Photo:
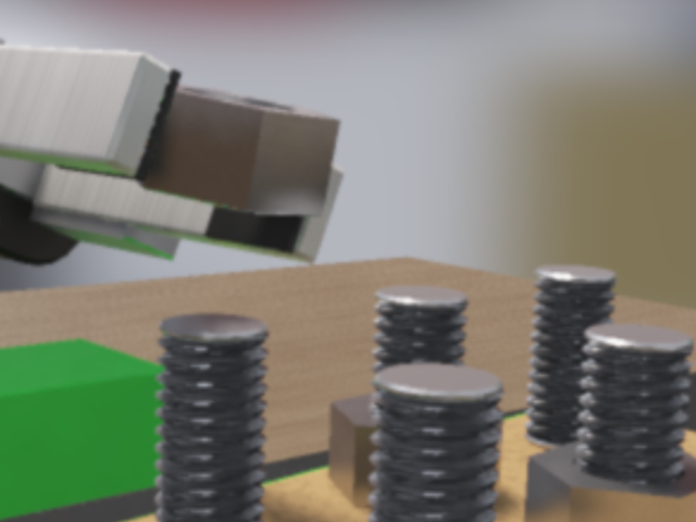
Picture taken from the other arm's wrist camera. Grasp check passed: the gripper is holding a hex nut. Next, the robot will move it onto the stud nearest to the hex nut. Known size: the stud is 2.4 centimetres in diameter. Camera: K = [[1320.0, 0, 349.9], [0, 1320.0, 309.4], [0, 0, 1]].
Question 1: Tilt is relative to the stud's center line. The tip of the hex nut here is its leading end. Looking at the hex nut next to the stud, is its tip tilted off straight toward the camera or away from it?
Its tip is tilted off away from the camera.
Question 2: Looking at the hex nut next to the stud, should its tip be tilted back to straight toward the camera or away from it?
Its tip should be tilted back toward the camera.
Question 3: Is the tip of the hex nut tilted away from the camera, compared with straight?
Yes
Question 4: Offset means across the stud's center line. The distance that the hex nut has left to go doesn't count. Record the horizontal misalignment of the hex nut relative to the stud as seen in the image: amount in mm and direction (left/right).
1.4 mm right
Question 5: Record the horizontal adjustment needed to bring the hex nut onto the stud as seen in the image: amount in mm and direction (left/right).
1.4 mm left
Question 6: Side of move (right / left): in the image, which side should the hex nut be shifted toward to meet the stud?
Left
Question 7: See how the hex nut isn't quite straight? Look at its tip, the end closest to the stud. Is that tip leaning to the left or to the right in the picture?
Left
